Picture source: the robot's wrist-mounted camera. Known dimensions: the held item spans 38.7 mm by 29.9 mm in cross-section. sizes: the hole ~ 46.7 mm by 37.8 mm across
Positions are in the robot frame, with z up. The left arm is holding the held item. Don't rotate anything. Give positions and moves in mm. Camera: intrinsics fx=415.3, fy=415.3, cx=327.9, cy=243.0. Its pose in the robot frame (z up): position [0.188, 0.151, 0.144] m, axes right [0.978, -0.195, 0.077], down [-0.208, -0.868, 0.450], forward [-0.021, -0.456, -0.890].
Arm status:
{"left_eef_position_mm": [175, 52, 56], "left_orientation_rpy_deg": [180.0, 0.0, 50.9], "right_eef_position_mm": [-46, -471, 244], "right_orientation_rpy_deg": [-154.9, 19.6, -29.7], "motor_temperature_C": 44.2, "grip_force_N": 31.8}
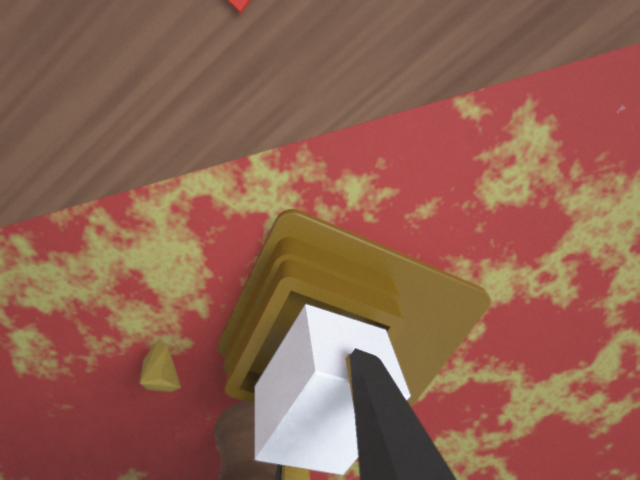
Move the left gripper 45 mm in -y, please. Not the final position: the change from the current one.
[0, -45, 0]
